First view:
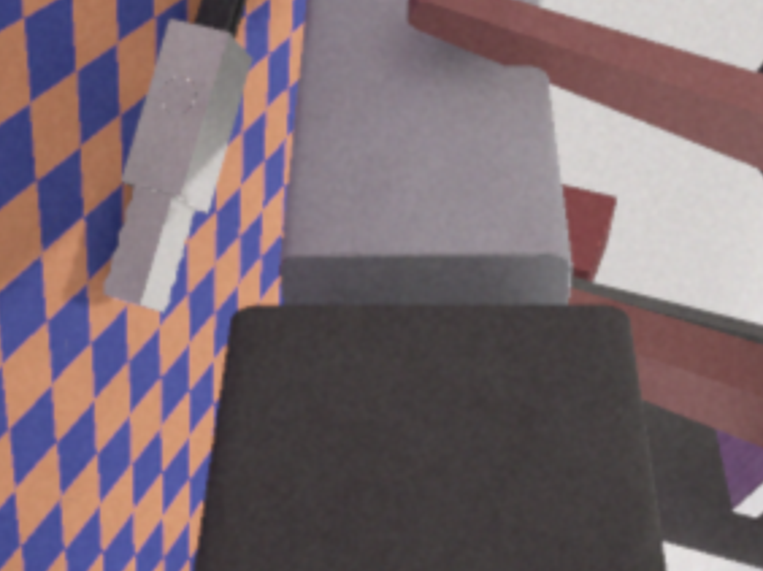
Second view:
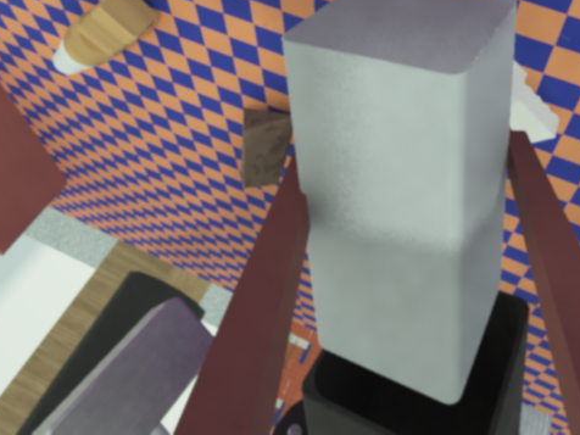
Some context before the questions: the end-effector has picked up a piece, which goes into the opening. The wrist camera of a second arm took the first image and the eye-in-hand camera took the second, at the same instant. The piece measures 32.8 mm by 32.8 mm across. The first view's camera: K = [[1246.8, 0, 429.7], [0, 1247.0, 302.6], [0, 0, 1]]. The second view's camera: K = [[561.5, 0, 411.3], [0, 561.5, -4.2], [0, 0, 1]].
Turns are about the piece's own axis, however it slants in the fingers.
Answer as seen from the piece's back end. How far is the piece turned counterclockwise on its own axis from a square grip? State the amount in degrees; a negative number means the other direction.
-25

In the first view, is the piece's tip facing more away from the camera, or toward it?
Toward
